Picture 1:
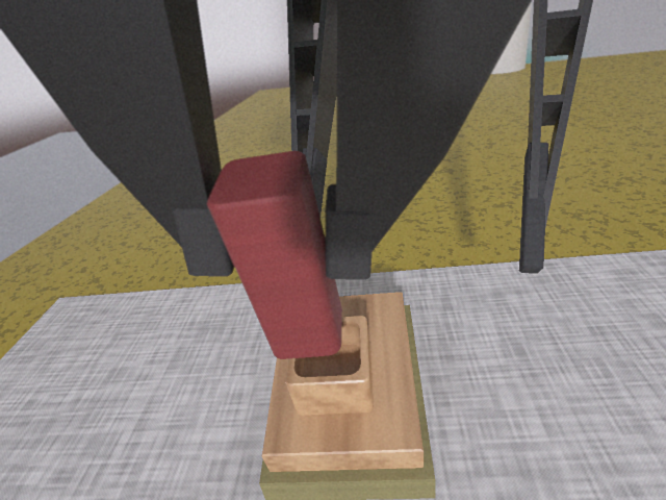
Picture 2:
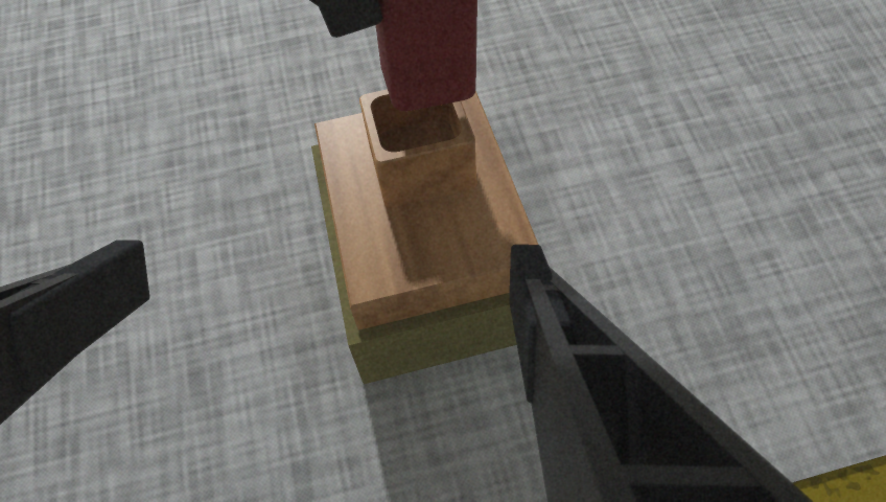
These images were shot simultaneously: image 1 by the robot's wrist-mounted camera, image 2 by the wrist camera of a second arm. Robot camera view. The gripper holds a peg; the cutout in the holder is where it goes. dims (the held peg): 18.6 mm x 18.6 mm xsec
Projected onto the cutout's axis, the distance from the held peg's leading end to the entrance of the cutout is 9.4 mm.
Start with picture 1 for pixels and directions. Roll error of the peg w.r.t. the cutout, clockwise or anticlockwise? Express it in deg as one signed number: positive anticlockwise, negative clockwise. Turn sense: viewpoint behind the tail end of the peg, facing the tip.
0
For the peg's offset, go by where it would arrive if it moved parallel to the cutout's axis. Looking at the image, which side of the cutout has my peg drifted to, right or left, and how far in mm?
Left, 4.0 mm
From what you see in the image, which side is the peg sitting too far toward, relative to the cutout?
The left
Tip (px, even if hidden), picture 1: [308, 330]
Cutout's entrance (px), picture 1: [328, 347]
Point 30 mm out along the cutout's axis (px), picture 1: [311, 273]
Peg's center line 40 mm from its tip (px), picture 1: [270, 213]
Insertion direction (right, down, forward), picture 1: [0.13, 0.75, 0.64]
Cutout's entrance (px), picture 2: [415, 116]
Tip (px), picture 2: [427, 79]
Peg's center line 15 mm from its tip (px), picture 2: [424, 21]
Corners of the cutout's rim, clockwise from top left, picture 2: [368, 98], [444, 81], [465, 136], [383, 155]
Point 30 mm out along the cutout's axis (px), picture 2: [399, 5]
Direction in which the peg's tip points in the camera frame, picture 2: [0.03, 0.57, 0.82]
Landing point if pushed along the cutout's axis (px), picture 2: [430, 110]
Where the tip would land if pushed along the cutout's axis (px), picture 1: [314, 350]
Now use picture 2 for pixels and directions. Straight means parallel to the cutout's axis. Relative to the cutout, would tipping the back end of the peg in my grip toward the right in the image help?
No
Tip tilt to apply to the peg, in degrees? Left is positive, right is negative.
-2°
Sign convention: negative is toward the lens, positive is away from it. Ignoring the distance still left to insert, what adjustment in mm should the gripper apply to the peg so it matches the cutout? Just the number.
-1.4
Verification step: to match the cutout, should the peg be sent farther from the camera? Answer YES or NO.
NO
